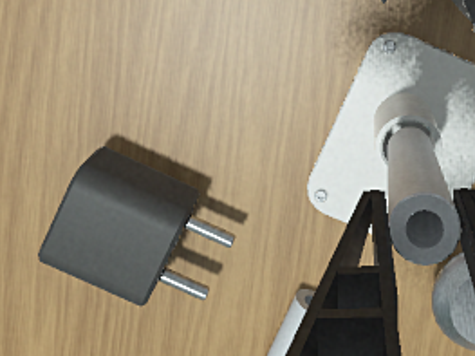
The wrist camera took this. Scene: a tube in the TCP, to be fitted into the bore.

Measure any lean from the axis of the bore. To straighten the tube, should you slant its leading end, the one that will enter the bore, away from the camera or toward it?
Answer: toward
